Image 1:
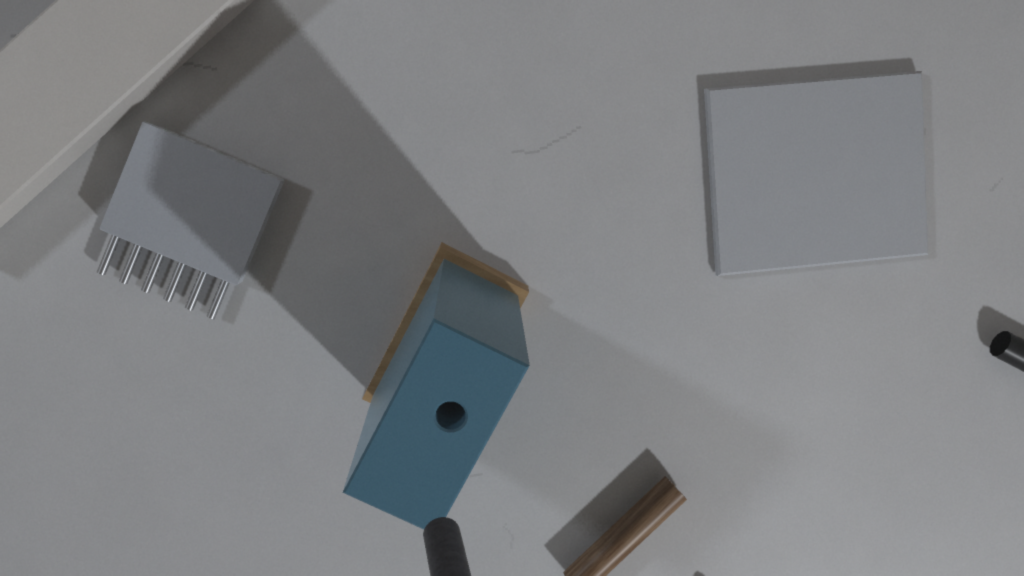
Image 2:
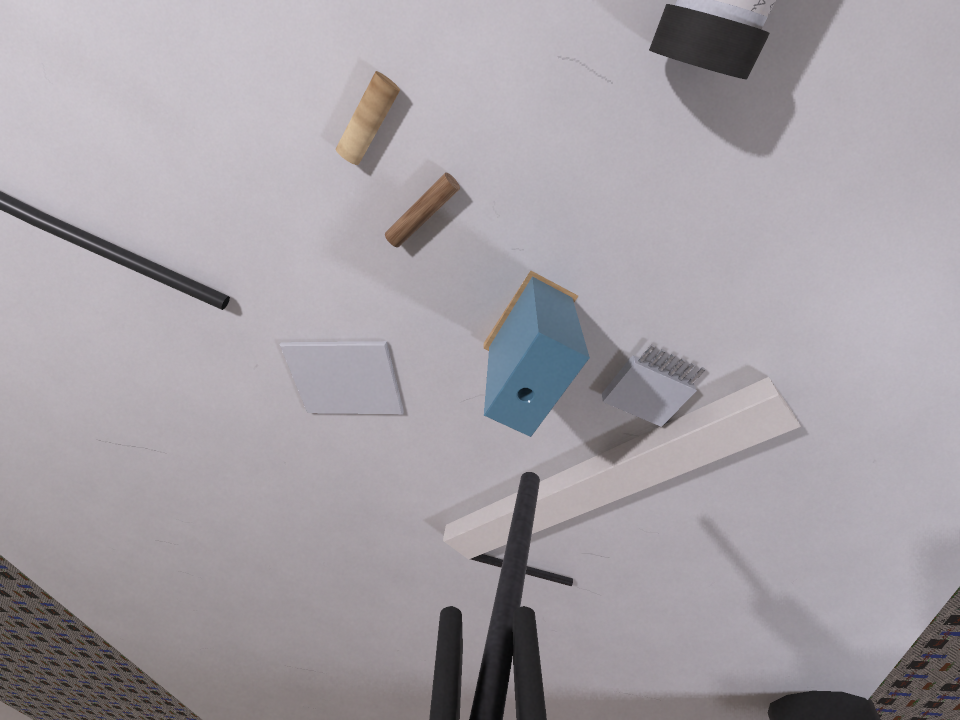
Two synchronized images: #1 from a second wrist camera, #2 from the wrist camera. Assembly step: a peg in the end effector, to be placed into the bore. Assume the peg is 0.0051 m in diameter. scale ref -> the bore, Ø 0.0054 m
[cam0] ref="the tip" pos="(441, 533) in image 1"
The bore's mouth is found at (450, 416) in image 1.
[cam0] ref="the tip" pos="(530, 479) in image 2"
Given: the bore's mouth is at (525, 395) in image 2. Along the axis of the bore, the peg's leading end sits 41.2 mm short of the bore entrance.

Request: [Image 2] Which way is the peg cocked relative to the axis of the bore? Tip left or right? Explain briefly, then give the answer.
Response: Tip at (530, 479)
50 mm back along its center line: (496, 663)
If it were straight, that would be at (540, 684)
The difference has a component of 42.7 px left
At about 5.84 px/mm, that's 42.7 / 5.84 = 7.3 mm
Its back end leans asin(7.3 / 50) = 8° that way, so its tip points right
Answer: right

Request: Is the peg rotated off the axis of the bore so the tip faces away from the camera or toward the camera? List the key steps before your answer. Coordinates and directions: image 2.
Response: If it were straight, the peg would be seen about 43° from end-on
It's seen about 38° from end-on
Its back end leans 43 - 38 = 5° toward the camera, so its tip points away from the camera
Answer: away

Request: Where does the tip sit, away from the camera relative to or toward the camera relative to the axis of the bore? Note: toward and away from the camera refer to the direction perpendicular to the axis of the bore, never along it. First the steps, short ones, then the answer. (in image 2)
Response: Image 2: tip at (530, 479), bore at (525, 395)
Image 1: tip at (441, 533), bore at (450, 416)
Let g be the gap along the axis, d the offset away from image 2's camera, and s the offset to the right in image 2
s ≈ 0.1 mm
In image 2 it looks 22.1 mm out along the axis: 0.55 g + 0.83 d = 22.1
In image 1 it looks 15.8 mm out along the axis: 0.36 g - 0.92 d + 0.16 s = 15.8
Solving: g = 41.5 mm, d = -0.9 mm
Answer: toward
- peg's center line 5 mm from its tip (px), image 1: (446, 554)
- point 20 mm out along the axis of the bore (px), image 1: (446, 462)
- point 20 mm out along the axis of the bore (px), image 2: (527, 432)
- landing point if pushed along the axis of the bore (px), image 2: (525, 393)
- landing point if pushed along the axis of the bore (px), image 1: (450, 420)

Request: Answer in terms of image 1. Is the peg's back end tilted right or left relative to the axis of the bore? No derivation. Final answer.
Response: right

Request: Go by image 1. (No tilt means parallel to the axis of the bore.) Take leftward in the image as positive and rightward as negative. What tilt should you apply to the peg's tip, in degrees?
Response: -9°

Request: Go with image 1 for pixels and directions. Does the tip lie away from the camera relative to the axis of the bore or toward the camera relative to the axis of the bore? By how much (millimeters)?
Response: away, 0.9 mm

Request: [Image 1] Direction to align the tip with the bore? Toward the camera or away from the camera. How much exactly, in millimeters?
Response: toward, 0.9 mm
